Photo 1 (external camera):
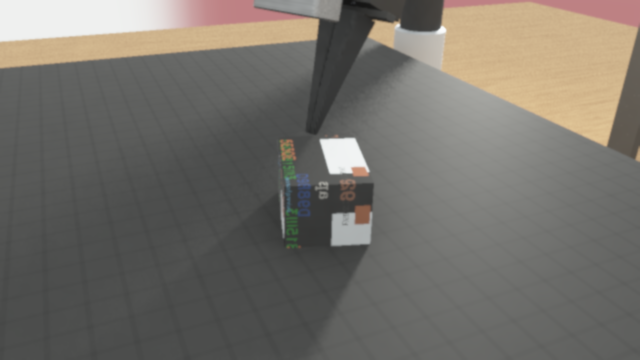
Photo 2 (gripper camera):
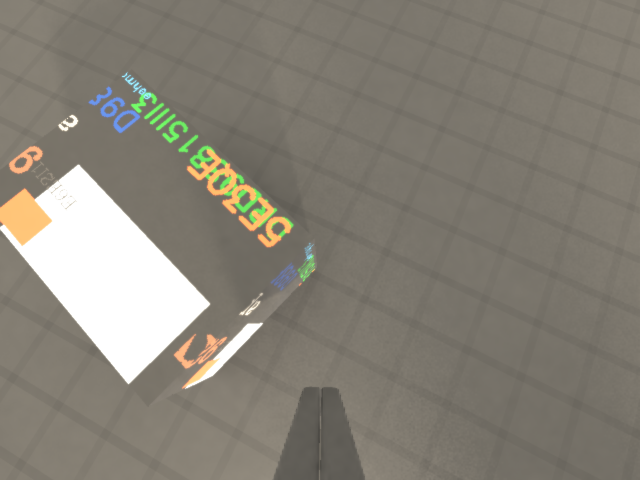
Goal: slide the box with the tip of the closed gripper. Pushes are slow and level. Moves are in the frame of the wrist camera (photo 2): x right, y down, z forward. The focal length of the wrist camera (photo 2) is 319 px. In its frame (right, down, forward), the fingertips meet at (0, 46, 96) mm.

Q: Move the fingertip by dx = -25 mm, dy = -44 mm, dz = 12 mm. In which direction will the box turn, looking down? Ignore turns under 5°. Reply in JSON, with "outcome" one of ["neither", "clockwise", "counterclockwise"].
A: {"outcome": "counterclockwise"}

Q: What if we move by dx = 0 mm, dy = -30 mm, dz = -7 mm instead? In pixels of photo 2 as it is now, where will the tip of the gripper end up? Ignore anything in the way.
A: (321, 297)
